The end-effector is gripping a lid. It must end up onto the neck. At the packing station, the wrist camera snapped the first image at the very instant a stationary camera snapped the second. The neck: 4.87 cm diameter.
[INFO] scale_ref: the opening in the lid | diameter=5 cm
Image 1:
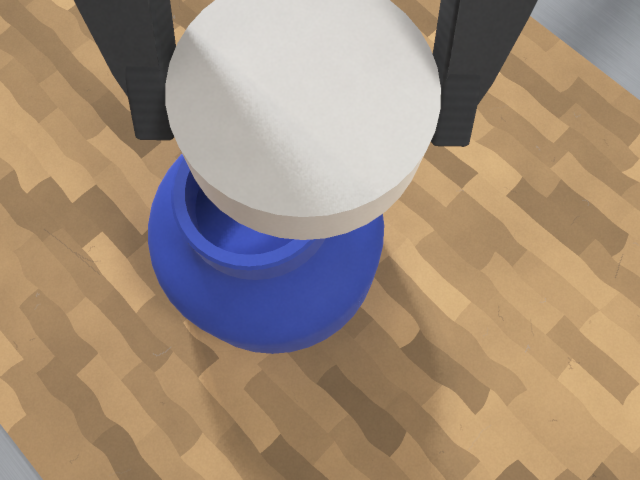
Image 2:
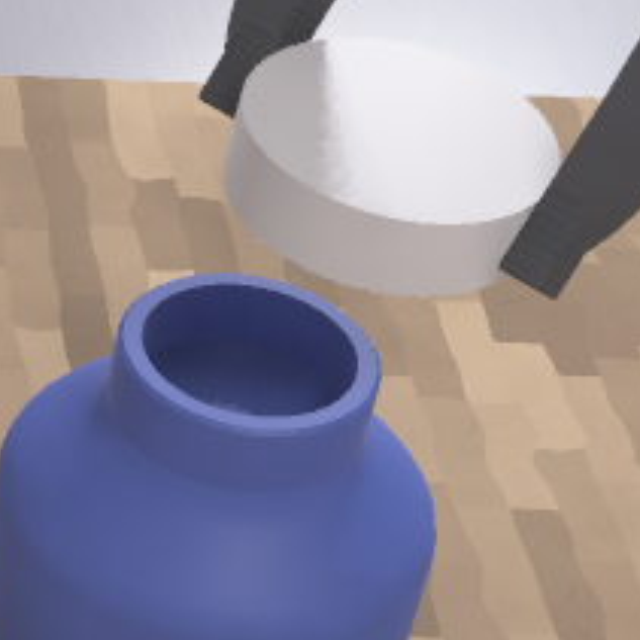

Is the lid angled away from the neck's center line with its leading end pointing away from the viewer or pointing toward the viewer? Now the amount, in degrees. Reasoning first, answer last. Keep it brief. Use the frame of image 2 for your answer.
Leading end at [376, 199]
10 mm back along its center line: [391, 152]
If it were straight, that would be at [389, 150]
The difference has a component of 0.6 px toward the viewer
At about 3.17 px/mm, that's 0.6 / 3.17 = 0.2 mm
Its tail end leans asin(0.2 / 10) = 1° that way, so its leading end points away from the viewer
Answer: 1° away
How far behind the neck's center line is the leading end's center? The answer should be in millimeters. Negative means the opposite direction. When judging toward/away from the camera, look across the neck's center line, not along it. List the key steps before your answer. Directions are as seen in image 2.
Image 2: leading end at [376, 199], neck at [249, 348]
Image 1: leading end at [304, 123], neck at [252, 189]
Let g be the gap along the axis, d the offset away from image 2's camera, and s the offset to the right in image 2
s ≈ 15.0 mm
In image 2 it looks 29.4 mm out along the axis: 0.81 g + 0.59 d - 0.01 s = 29.4
In image 1 it looks 9.5 mm out along the axis: 0.38 g + 0.92 d + 0.08 s = 9.5
Solving: g = 42.8 mm, d = -8.6 mm
Answer: -8.6
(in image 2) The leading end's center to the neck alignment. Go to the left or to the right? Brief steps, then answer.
Leading end at [376, 199], neck at [249, 348]
Gap along the axis ≈ 43.3 mm
Pushed straight on, it lands at [324, 396]
Its miss has a component of 84.2 px to the right
Scale that way ≈ 5.59 px/mm
Offset = 84.2 / 5.59 = 15.1 mm
Answer: Left
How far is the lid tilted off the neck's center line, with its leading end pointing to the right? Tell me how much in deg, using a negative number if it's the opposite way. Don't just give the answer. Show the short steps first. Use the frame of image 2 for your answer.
Leading end at [376, 199]
10 mm back along its center line: [391, 152]
If it were straight, that would be at [389, 150]
The difference has a component of 2.6 px to the right
At about 6.1 px/mm, that's 2.6 / 6.1 = 0.4 mm
Its tail end leans asin(0.4 / 10) = 2° that way, so its leading end points to the left
Answer: -2
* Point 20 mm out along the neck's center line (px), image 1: [241, 161]
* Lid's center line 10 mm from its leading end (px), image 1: [304, 100]
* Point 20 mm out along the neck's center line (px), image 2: [270, 261]
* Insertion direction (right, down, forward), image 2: [-0.05, 0.76, 0.65]
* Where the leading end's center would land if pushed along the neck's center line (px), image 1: [311, 193]
